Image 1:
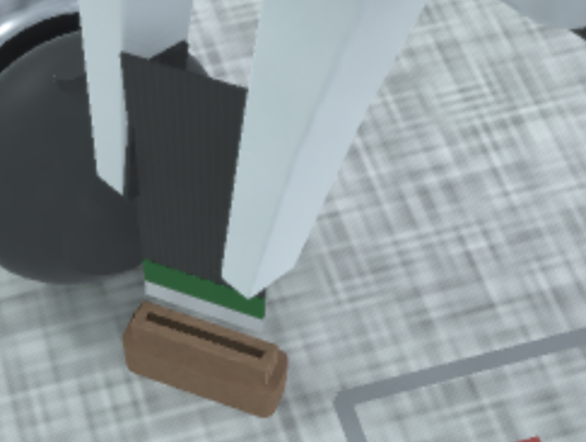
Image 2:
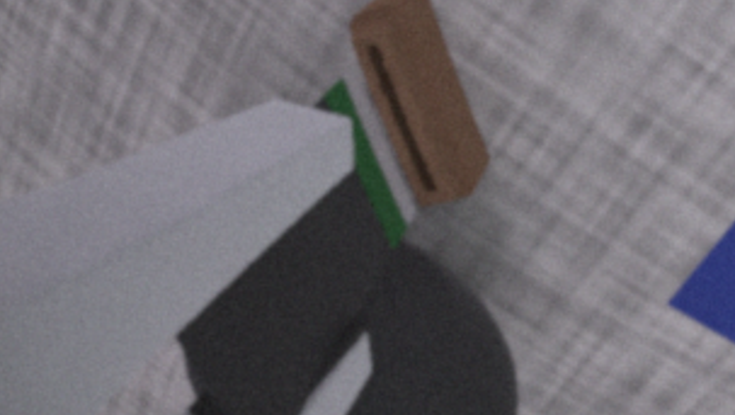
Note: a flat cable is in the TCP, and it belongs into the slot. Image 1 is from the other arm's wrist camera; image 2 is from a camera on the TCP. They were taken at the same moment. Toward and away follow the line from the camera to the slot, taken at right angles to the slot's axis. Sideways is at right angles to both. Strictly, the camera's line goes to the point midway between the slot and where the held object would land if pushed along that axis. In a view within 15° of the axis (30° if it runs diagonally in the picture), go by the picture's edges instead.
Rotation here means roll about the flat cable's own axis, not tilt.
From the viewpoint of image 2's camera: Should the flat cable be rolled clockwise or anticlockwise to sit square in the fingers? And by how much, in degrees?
clockwise, 23°
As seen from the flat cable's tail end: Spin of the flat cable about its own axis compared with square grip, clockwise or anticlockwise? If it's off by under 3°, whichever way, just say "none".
anticlockwise
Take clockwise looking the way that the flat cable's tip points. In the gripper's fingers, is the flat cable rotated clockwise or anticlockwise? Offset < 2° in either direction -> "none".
anticlockwise
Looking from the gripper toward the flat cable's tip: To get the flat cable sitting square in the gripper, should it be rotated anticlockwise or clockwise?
clockwise
